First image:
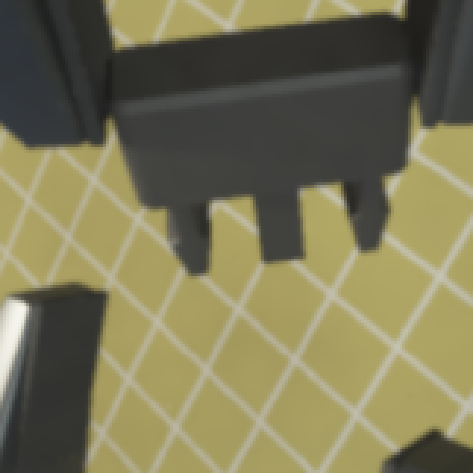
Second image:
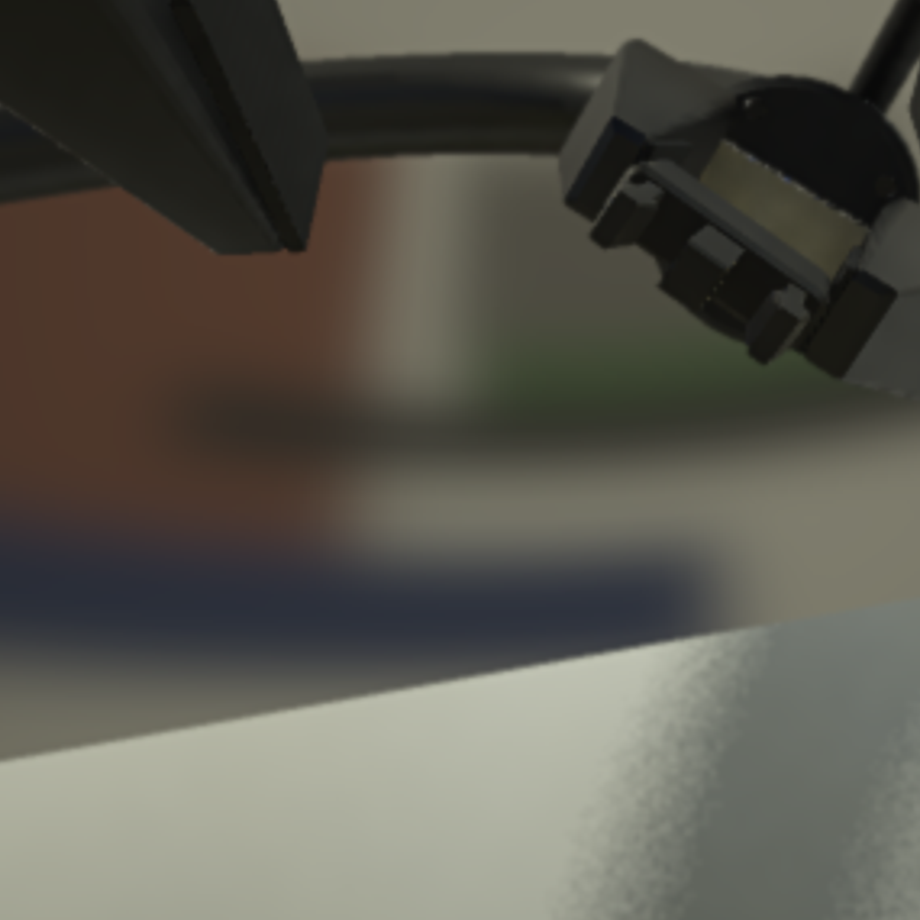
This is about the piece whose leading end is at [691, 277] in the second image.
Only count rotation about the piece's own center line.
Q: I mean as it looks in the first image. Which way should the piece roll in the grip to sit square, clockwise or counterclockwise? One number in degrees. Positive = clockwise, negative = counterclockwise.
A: 4.1
